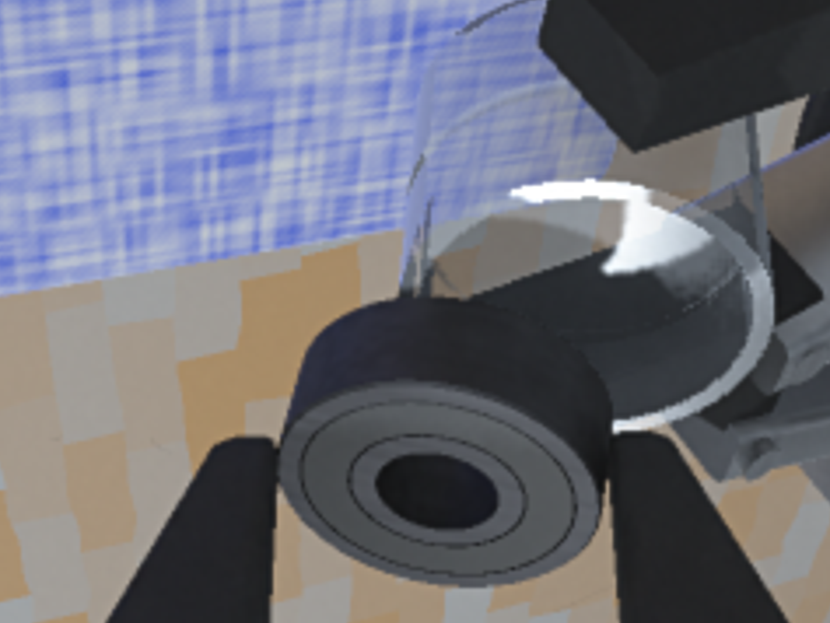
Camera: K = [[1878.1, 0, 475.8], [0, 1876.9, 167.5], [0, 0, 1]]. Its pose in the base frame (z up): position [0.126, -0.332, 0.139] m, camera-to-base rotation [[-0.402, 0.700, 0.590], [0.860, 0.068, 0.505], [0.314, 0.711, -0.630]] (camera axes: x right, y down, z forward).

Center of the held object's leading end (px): (454, 405)
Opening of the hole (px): (584, 316)
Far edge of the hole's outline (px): (577, 422)
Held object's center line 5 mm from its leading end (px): (444, 454)
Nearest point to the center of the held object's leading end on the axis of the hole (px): (584, 331)
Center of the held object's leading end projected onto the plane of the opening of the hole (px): (455, 390)

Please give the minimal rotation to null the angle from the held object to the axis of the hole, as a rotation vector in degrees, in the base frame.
[-6, -2, 0]

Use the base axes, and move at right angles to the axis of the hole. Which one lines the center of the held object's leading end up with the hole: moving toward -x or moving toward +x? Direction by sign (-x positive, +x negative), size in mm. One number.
+12.5

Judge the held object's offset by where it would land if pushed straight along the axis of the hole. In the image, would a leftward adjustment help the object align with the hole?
No

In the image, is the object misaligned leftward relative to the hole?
Yes

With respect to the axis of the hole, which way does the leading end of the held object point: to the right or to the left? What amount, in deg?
6 deg right

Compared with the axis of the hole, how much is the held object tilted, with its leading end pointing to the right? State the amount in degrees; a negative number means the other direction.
+6

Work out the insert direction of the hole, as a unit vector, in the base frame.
[-0.07, 0.35, -0.93]

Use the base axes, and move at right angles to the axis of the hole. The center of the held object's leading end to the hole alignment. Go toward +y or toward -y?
+y

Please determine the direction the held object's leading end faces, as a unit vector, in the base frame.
[-0.11, 0.45, -0.89]

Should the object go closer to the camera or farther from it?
Closer
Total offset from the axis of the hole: 13.7 mm
